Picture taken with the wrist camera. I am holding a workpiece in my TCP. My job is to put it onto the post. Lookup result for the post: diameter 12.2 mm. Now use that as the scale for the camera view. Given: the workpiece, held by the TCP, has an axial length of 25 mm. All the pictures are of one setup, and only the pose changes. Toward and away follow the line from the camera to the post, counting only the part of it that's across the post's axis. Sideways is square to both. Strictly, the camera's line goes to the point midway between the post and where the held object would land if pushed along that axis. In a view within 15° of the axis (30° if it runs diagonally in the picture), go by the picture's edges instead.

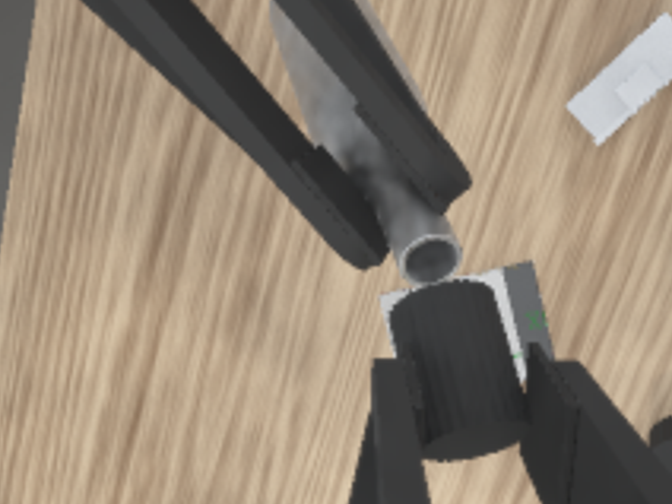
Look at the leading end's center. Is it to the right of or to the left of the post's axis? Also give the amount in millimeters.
left, 1.7 mm
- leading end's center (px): [441, 306]
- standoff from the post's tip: 12.9 mm

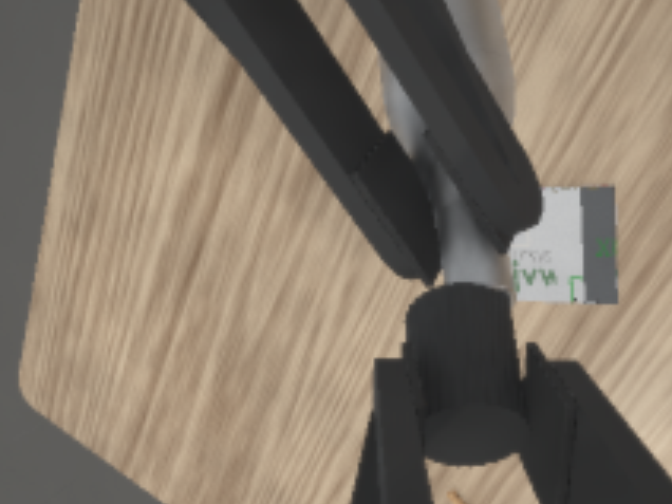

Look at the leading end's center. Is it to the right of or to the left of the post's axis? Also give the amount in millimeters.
left, 4.5 mm
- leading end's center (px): [457, 317]
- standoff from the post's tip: 1.8 mm

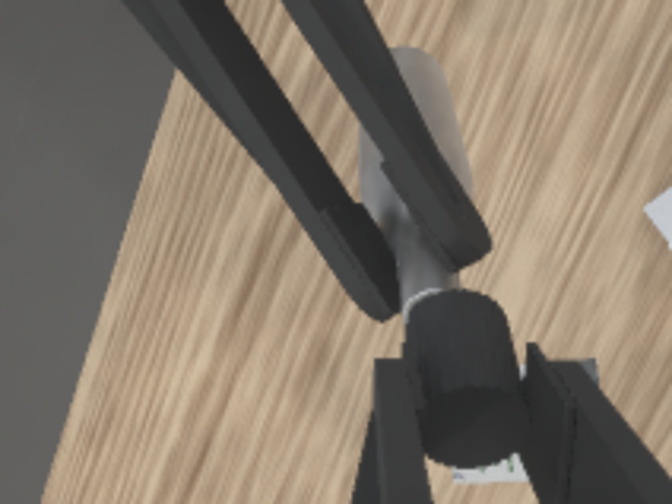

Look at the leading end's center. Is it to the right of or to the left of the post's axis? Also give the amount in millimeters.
right, 3.5 mm
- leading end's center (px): [456, 330]
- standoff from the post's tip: 8.4 mm

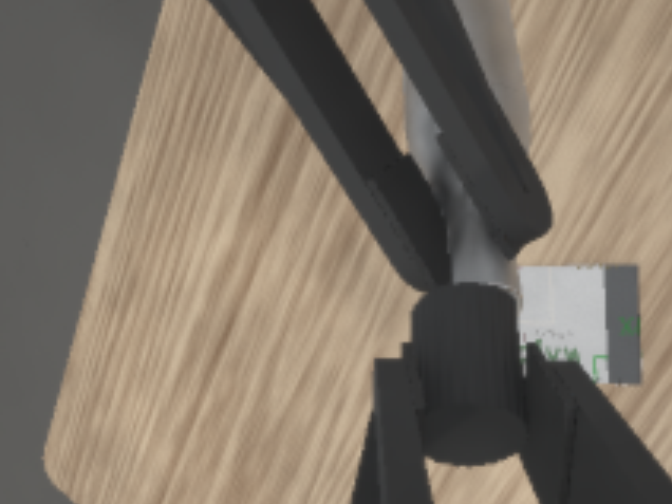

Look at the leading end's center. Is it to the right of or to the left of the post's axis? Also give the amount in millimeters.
left, 4.5 mm
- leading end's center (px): [463, 317]
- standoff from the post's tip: 2.4 mm

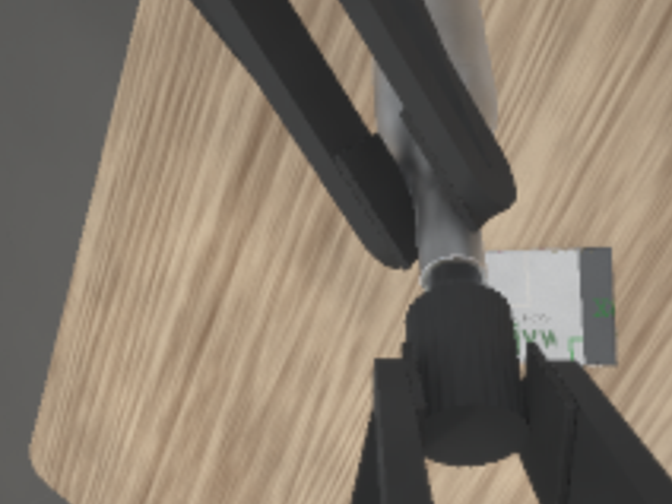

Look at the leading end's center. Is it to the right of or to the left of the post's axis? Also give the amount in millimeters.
0.0 mm
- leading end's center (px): [457, 317]
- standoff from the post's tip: 8.8 mm
